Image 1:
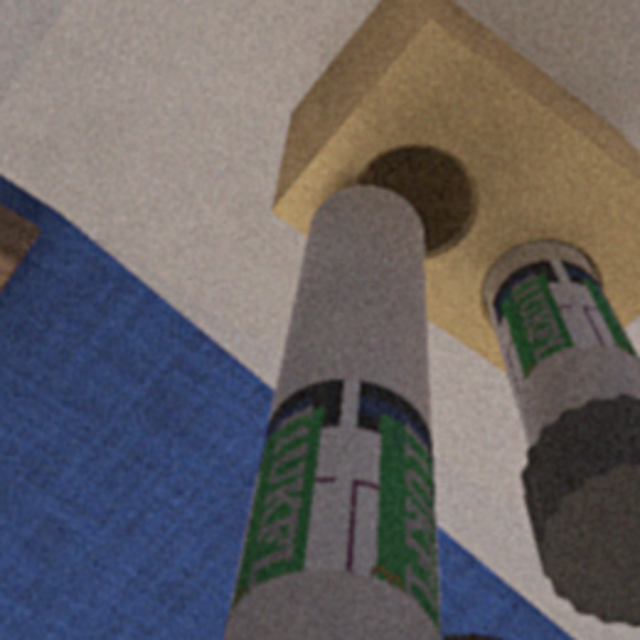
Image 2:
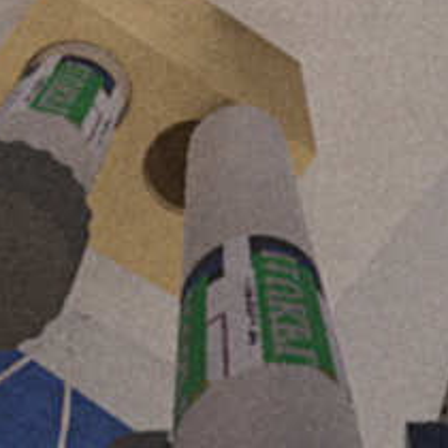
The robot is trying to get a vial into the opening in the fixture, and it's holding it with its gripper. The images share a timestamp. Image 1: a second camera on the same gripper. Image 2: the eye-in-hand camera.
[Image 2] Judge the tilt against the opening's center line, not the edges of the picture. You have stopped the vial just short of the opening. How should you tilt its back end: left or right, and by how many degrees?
Left, 3°
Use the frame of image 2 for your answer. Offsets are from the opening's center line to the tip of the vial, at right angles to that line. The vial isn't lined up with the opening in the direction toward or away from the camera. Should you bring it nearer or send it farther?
Farther
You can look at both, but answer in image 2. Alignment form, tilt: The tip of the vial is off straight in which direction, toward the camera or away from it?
The tip is off straight by 4° away from the camera.
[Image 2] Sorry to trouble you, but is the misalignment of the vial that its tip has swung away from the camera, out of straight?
Yes
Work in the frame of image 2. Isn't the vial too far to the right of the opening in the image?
Yes
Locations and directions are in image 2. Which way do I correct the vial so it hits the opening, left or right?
left
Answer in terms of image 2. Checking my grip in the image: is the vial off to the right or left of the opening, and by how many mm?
Right, 7.8 mm
